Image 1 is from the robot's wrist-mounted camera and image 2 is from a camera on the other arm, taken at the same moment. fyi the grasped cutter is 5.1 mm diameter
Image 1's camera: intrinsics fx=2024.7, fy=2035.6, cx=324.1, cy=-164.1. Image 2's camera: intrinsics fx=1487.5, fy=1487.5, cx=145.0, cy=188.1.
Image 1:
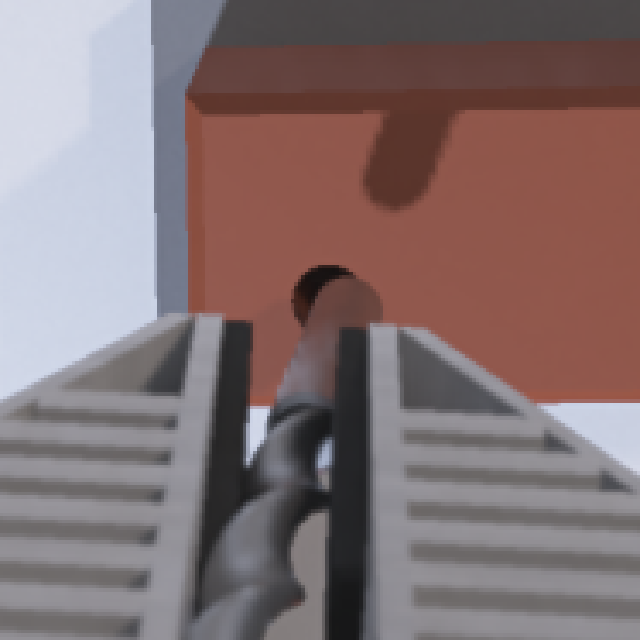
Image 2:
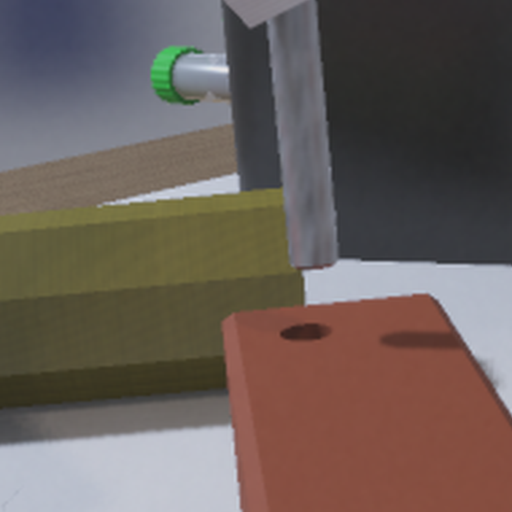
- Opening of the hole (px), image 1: [328, 301]
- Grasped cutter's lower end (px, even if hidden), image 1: [349, 309]
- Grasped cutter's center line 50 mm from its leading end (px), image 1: [256, 582]
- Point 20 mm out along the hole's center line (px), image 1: [328, 379]
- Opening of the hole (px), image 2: [306, 332]
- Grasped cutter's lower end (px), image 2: [314, 266]
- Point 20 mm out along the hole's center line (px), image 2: [290, 148]
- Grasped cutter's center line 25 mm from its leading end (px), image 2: [292, 25]
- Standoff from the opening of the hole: 8 mm
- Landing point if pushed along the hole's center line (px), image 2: [320, 335]
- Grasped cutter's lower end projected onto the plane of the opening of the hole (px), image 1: [348, 283]
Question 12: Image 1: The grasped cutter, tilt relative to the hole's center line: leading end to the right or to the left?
Right
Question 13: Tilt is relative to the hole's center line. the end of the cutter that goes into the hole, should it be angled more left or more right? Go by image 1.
left
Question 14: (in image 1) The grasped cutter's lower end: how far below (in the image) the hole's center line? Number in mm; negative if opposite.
-1
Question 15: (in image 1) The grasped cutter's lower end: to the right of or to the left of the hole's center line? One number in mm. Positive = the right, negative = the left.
2
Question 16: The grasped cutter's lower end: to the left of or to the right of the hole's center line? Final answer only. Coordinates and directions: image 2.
Right
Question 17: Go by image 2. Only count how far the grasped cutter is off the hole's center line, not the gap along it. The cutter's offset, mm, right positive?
1 mm
